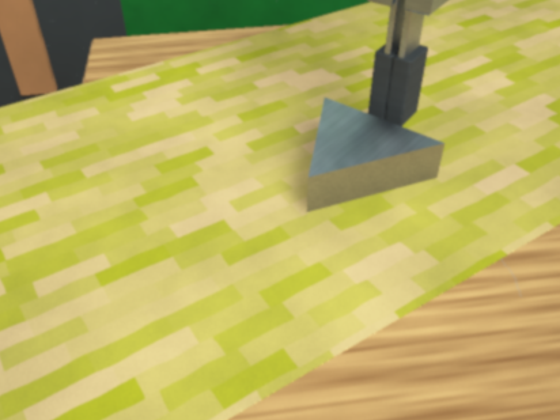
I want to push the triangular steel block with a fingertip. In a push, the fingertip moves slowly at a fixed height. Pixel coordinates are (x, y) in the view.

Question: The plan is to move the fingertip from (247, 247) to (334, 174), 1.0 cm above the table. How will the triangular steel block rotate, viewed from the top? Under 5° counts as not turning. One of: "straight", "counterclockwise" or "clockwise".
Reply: straight
